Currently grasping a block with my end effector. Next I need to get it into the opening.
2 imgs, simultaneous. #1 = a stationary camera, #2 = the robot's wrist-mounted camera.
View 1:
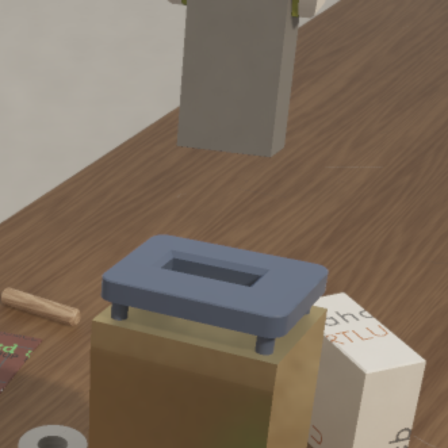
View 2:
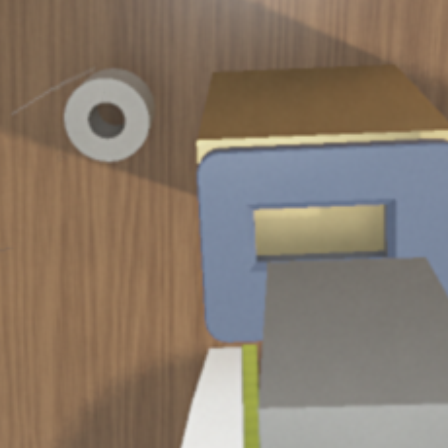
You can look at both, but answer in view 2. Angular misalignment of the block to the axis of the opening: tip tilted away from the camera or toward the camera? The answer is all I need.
Away
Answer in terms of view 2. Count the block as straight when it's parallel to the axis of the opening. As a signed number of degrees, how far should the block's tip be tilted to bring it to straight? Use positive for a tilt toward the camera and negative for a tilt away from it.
+2°
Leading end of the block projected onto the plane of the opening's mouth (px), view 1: (215, 268)
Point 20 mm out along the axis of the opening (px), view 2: (329, 263)
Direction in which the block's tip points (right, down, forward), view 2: [0.03, -0.22, 0.98]
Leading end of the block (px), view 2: (347, 289)
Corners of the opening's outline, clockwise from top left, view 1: (157, 265), (173, 252), (262, 270), (248, 284)
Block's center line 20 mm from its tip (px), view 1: (237, 71)
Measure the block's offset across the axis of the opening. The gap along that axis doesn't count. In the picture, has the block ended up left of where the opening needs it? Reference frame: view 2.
No
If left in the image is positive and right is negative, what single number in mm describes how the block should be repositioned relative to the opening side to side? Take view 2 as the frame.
+2 mm
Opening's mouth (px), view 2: (321, 235)
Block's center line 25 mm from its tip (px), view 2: (358, 340)
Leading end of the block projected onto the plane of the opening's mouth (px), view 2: (330, 234)
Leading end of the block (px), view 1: (229, 146)
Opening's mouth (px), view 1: (209, 267)
